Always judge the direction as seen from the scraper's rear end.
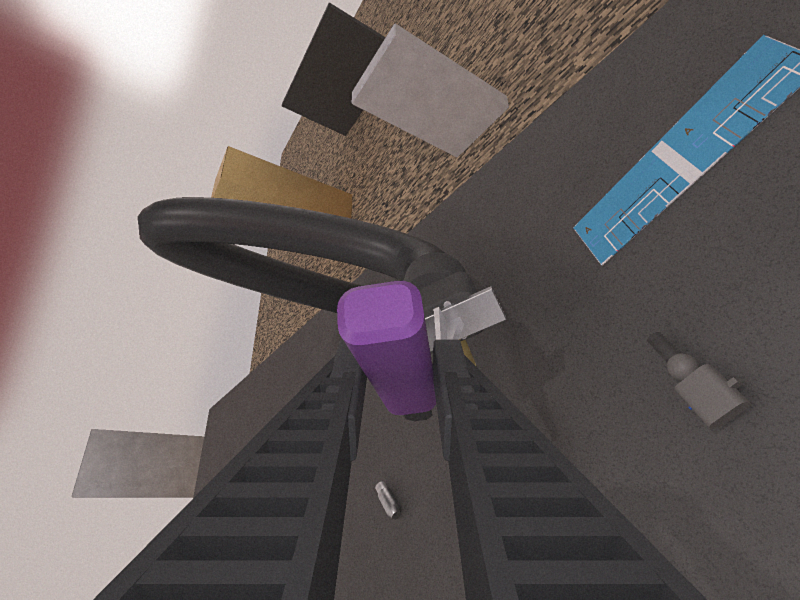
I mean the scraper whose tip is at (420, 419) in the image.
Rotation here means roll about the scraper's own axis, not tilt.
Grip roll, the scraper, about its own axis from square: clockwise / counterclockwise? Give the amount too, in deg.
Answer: counterclockwise, 6°

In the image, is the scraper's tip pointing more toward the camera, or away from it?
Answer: away
